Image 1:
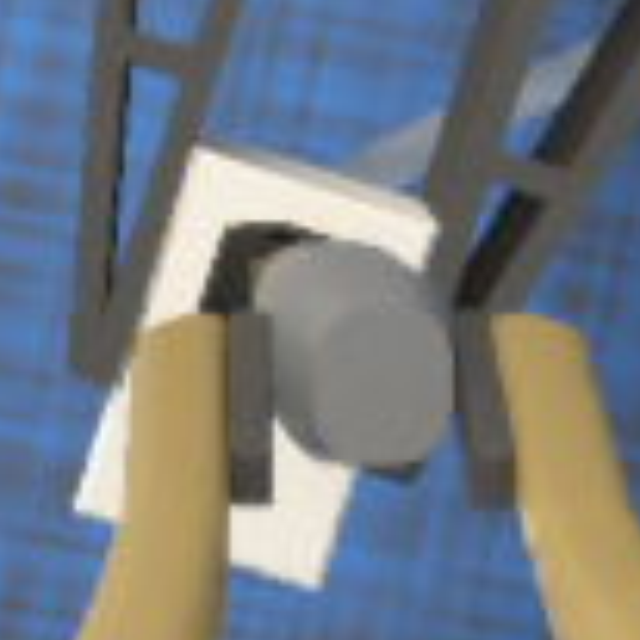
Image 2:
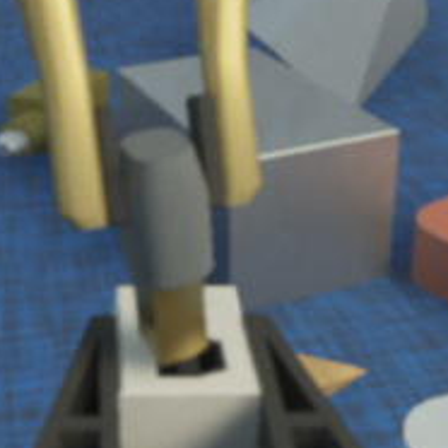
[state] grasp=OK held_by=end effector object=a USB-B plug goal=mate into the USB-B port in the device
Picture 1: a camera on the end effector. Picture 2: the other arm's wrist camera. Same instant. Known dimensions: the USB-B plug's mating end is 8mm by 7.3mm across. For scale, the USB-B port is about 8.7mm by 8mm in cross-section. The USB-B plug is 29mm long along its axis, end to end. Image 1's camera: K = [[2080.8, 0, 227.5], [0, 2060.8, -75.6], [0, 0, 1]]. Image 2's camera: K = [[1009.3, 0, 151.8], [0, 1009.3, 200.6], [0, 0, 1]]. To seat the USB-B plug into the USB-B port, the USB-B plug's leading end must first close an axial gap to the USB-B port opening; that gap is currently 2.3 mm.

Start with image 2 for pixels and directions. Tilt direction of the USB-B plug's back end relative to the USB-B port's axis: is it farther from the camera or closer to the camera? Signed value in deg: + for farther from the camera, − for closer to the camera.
-3
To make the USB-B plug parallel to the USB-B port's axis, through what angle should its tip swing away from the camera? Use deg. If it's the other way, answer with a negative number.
-3
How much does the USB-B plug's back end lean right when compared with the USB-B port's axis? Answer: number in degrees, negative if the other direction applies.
-6
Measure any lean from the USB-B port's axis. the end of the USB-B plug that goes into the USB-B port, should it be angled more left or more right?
left
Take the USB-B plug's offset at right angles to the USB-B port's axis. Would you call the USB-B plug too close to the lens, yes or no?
Yes
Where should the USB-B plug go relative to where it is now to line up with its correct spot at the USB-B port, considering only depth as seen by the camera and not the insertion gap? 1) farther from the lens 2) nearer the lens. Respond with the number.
1
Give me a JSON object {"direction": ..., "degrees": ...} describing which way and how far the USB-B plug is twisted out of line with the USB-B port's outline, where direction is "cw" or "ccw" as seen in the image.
{"direction": "ccw", "degrees": 18}
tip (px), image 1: [304, 302]
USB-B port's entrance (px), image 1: [272, 293]
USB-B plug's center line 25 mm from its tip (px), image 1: [370, 371]
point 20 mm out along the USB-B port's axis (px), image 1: [276, 347]
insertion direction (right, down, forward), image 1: [0.01, 0.02, 1.00]
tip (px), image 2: [174, 343]
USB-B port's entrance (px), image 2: [190, 355]
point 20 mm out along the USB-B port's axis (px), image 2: [195, 221]
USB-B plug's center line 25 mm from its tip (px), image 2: [158, 174]
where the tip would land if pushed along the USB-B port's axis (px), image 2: [174, 357]
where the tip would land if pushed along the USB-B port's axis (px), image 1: [303, 296]
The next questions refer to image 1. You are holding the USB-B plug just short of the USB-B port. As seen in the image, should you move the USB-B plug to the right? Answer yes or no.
No
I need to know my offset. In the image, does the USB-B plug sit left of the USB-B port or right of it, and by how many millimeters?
Right of it, 2.2 mm
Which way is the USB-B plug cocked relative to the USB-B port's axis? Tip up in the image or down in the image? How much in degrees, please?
down, 1°
